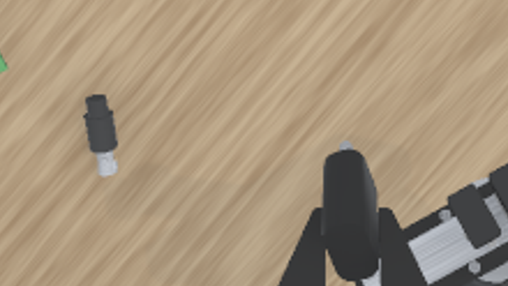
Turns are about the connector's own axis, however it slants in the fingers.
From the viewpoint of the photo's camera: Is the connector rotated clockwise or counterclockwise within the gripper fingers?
Counterclockwise
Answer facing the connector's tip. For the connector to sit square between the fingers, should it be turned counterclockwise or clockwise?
Counterclockwise
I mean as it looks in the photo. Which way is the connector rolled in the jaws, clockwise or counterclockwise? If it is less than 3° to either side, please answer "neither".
Counterclockwise
